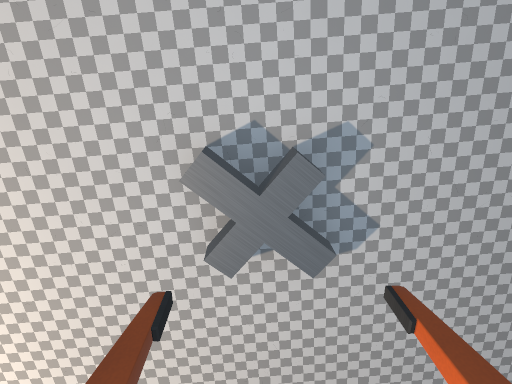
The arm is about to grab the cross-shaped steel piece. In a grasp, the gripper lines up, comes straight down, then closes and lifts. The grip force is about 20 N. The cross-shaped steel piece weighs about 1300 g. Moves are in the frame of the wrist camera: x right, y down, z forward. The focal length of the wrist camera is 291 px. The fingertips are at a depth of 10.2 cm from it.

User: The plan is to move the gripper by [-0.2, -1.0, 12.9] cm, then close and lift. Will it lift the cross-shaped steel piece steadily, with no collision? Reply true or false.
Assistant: false

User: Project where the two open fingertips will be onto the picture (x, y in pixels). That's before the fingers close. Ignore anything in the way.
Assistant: [216, 225] and [310, 223]
